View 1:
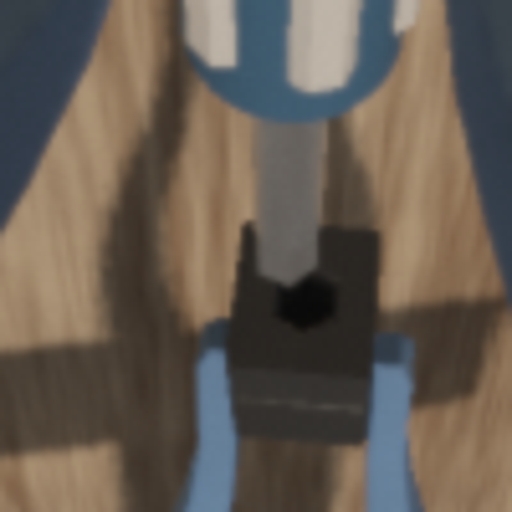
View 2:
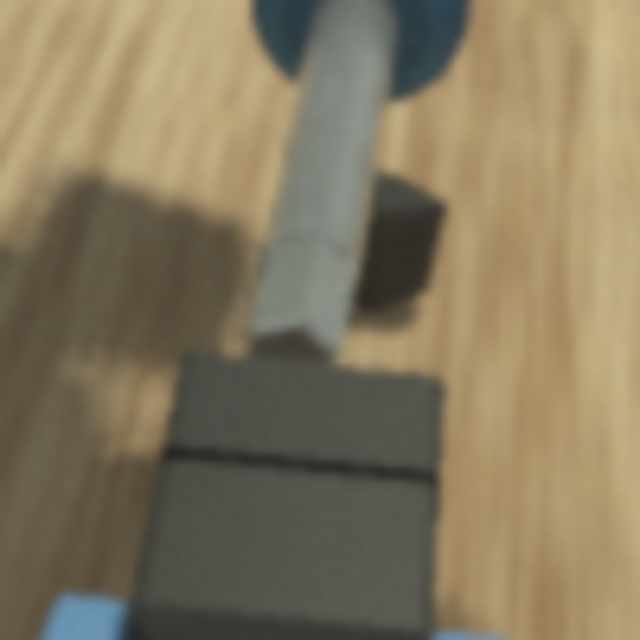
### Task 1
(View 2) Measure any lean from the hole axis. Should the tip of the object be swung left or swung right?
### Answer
It should be swung right.

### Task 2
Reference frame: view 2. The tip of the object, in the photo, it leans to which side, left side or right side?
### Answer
left

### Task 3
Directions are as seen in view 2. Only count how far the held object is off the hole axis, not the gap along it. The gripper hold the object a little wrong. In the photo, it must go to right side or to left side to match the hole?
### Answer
Right side

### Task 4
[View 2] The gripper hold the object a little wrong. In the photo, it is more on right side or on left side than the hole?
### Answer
Left side

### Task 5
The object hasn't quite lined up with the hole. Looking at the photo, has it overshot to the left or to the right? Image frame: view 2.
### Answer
It has overshot to the left.
